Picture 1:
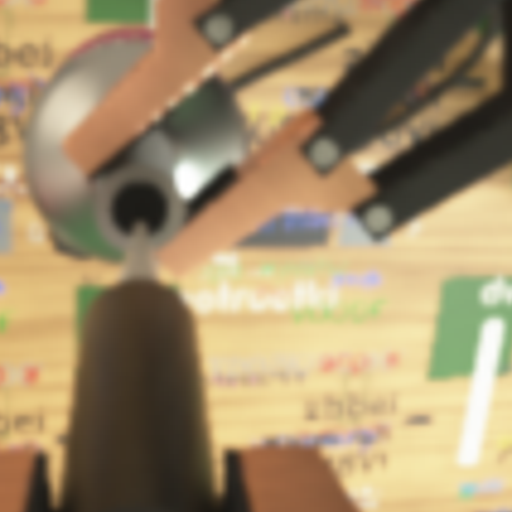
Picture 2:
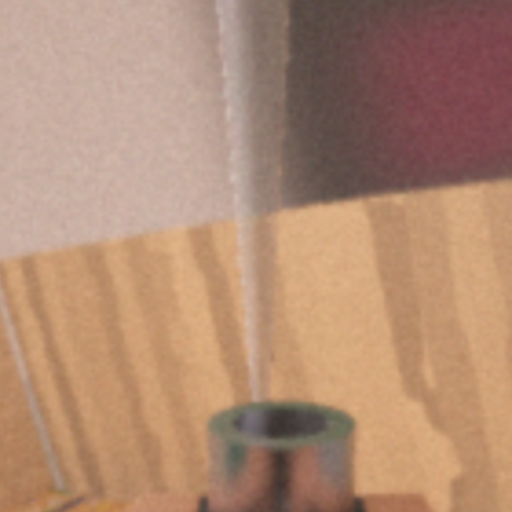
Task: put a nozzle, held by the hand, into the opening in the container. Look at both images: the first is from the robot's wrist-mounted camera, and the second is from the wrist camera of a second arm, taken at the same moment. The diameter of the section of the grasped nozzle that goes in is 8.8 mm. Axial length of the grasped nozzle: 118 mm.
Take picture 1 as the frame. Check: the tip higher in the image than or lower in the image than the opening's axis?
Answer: Lower
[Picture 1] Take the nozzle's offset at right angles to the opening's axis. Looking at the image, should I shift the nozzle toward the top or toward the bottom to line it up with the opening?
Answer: Shift it toward the top of the image.
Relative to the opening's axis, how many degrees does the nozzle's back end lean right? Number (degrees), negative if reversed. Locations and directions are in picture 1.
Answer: -0.7
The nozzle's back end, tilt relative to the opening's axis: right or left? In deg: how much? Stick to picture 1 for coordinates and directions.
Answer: Left, 0.7 degrees
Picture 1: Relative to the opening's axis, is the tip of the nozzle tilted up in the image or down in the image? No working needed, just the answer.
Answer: Up
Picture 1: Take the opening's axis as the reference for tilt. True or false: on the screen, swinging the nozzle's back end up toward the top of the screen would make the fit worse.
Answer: False
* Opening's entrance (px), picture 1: (139, 209)
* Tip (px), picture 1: (140, 228)
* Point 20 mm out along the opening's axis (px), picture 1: (141, 234)
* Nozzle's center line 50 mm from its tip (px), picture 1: (139, 320)
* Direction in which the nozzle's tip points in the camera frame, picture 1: [-0.01, -0.30, 0.95]
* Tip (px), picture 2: (261, 399)
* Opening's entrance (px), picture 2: (281, 422)
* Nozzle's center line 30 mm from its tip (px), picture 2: (255, 101)
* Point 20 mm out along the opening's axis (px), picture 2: (281, 224)
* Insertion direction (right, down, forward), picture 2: [0.00, 0.96, 0.28]
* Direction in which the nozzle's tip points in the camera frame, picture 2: [0.02, 0.97, 0.25]
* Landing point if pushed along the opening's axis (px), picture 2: (261, 416)
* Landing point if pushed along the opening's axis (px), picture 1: (139, 225)
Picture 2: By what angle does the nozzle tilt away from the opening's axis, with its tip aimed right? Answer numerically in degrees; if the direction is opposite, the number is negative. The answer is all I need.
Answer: 1.0
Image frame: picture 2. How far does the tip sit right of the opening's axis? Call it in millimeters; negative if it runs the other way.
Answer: -2
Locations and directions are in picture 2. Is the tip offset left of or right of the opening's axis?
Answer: Left
